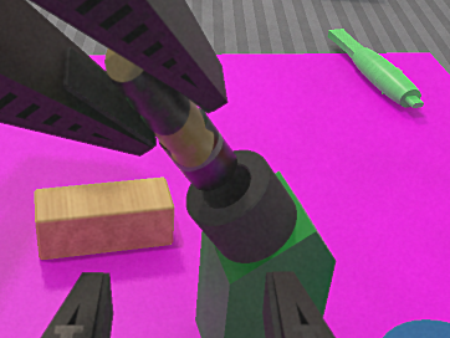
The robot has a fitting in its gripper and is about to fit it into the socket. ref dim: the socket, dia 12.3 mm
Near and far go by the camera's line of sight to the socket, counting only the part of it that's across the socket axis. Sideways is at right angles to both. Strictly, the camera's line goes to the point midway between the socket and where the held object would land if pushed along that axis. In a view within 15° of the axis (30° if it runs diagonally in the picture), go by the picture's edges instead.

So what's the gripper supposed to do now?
It's lined up and straight, so guide it straight in.
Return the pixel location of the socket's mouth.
x=225, y=185
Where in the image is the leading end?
x=214, y=170
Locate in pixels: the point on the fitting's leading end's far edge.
x=205, y=158
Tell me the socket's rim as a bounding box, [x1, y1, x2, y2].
[202, 164, 250, 207]
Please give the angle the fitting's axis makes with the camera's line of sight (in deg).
49.9°
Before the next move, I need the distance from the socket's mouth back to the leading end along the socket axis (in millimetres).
5.5 mm
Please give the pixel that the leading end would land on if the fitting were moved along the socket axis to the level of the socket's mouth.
x=225, y=185
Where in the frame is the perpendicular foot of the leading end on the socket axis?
x=214, y=170
